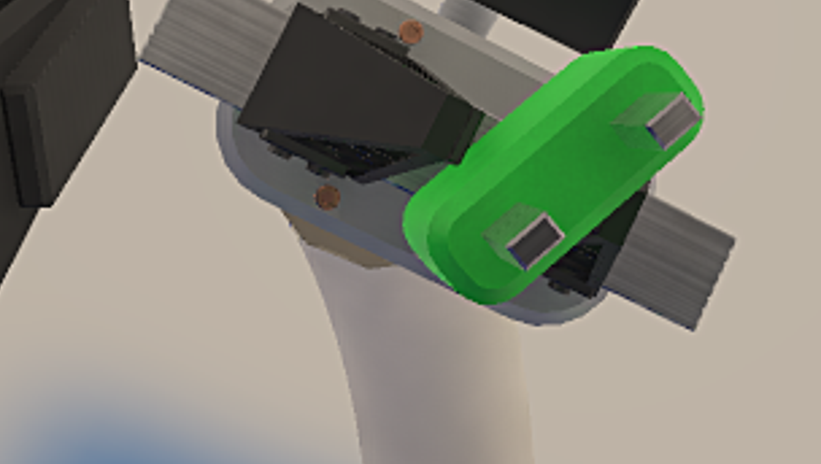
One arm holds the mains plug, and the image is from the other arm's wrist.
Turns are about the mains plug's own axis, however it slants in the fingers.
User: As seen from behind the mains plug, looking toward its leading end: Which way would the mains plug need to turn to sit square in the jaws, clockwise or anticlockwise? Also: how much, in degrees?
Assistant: 24° clockwise

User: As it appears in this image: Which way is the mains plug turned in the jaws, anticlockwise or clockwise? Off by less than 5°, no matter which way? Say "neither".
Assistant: clockwise

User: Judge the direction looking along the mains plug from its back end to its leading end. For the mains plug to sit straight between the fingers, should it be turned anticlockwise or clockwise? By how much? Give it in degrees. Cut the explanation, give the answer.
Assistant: 24° clockwise

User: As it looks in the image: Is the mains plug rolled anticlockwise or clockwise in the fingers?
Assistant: clockwise
